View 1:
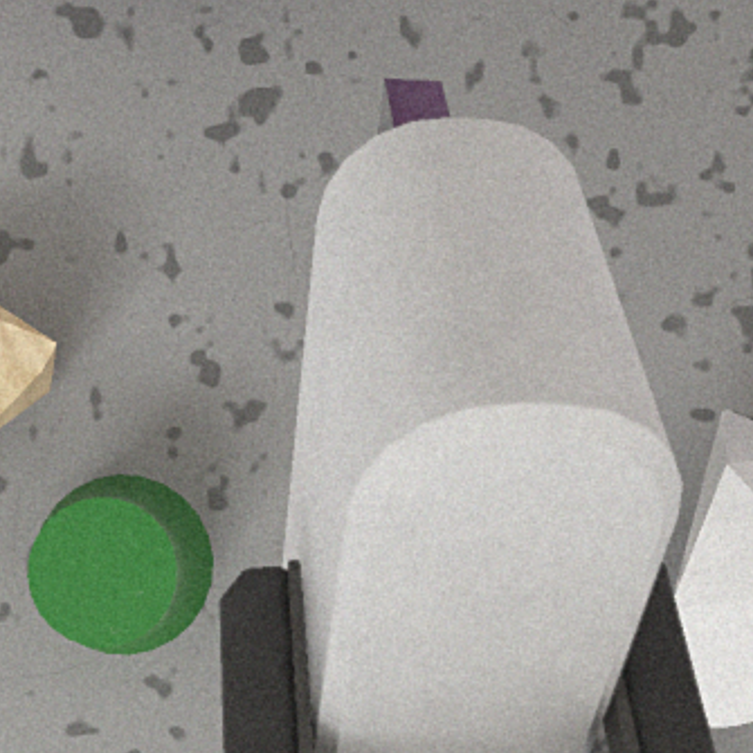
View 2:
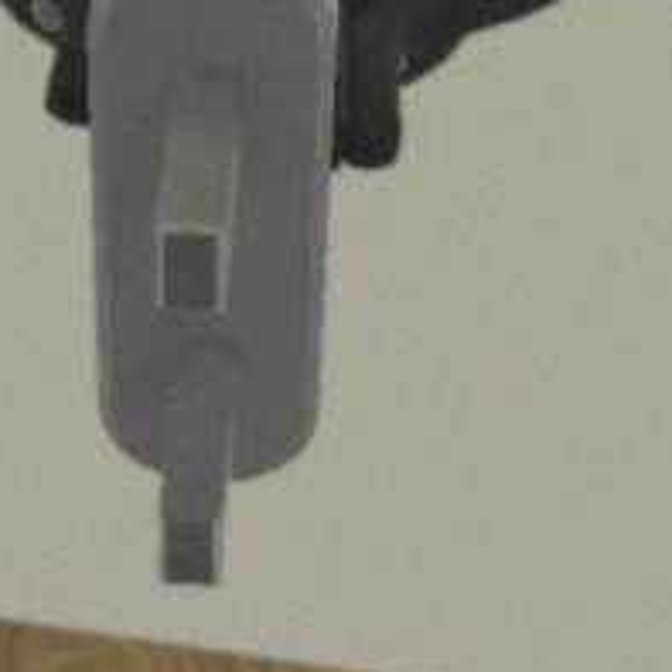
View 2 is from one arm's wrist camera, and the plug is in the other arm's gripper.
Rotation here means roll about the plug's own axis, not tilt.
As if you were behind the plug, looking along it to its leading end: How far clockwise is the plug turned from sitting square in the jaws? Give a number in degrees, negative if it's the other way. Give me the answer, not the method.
7
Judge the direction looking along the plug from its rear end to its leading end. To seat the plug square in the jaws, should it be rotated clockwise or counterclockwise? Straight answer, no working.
counterclockwise
